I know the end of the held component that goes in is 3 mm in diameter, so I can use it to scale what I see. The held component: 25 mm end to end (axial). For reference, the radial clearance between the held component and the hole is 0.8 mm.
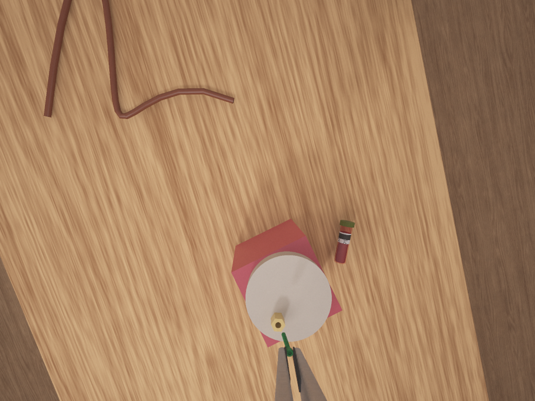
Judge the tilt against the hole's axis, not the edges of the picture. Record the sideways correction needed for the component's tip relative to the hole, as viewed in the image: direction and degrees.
Right, 5°
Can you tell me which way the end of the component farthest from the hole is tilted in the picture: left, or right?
Right
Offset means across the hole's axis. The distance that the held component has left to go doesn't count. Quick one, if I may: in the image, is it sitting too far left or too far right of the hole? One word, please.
right
